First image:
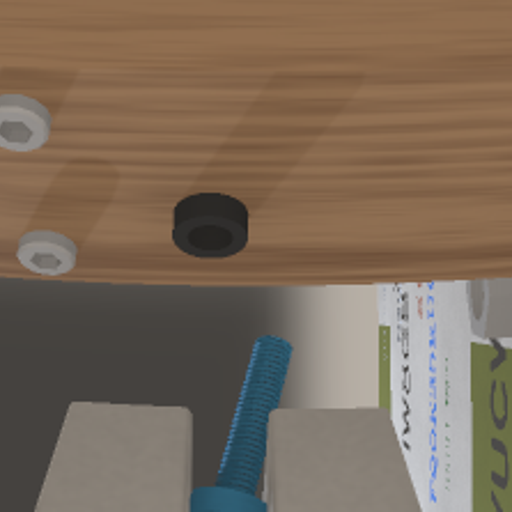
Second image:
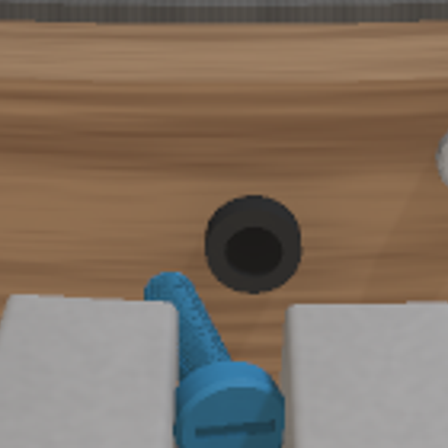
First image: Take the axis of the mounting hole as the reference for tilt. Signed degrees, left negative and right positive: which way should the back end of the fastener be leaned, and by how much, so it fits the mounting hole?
+13°

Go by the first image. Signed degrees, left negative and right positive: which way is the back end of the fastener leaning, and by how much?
-13°

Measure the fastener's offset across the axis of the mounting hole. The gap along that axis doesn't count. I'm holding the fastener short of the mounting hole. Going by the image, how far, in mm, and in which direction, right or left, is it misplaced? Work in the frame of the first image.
5.0 mm, right

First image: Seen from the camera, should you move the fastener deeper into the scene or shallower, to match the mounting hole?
Shallower
